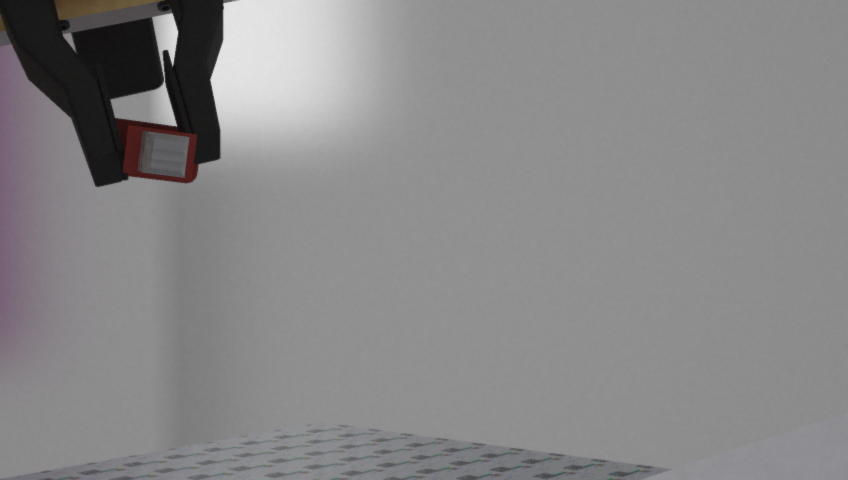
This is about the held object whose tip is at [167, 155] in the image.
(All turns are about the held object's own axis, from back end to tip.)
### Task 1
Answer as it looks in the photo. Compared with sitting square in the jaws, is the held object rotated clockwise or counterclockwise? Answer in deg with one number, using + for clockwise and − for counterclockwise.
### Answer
20
